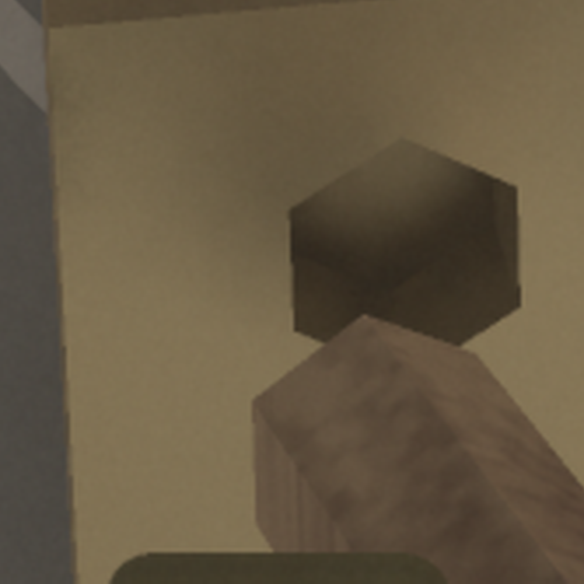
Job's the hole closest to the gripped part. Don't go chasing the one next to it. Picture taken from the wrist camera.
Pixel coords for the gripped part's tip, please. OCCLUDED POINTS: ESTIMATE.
[366, 438]
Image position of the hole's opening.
[405, 258]
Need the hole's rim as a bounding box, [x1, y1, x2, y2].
[289, 143, 520, 373]
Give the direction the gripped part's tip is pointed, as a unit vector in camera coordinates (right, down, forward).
[-0.41, -0.21, 0.89]
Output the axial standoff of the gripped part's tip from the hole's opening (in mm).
9.0 mm
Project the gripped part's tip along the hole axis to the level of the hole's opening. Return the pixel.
[338, 311]
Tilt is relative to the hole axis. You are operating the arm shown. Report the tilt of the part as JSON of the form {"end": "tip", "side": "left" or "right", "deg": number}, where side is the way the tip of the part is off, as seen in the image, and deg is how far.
{"end": "tip", "side": "left", "deg": 12}
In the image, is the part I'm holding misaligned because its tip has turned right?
No
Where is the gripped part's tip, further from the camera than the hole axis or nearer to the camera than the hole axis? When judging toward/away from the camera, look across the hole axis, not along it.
Further
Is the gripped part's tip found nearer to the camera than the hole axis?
No
